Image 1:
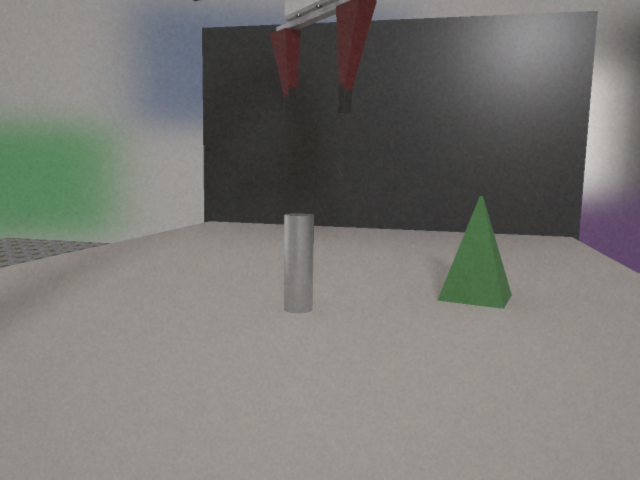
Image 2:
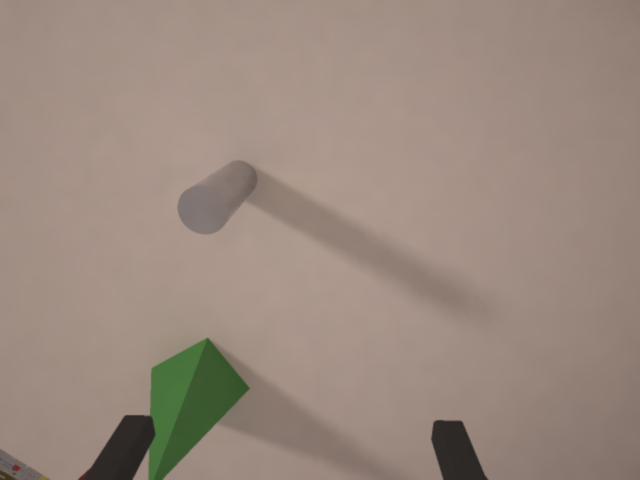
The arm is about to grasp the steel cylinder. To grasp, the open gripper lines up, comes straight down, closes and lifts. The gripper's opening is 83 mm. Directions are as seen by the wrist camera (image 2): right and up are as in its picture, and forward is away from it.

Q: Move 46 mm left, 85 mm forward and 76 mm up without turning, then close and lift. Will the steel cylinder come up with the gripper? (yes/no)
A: yes

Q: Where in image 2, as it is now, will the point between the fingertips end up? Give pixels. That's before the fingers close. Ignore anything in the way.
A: (215, 202)
